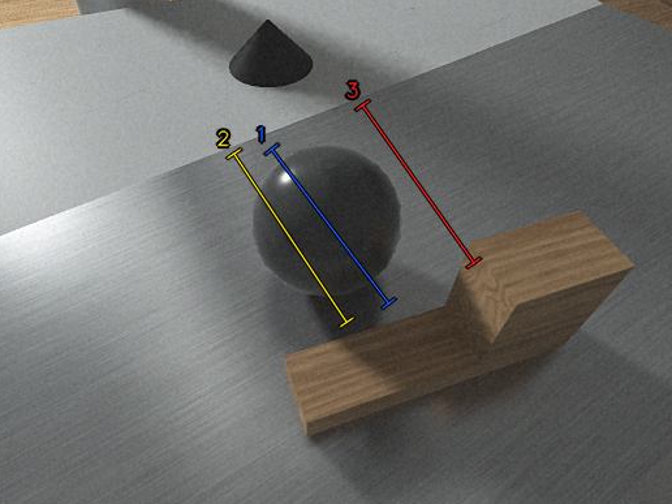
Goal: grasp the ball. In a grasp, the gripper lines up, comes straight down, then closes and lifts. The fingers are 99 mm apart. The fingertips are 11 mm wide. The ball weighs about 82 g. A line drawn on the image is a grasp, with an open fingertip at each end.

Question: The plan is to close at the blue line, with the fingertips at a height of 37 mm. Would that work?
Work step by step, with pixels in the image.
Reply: Open fingertips: [271, 149] and [388, 303]
Way in: clear.
The fingers overlap it by 27 mm from their tips.
Width at the pads: 61 mm
Once gripped, the pads press on it about 10° from head-on.
Weight: about 82 g
Center of mass: [326, 221], 3 mm horizontally from the middle of where it's gripped
The pads can hold that.
Answer: Yes.
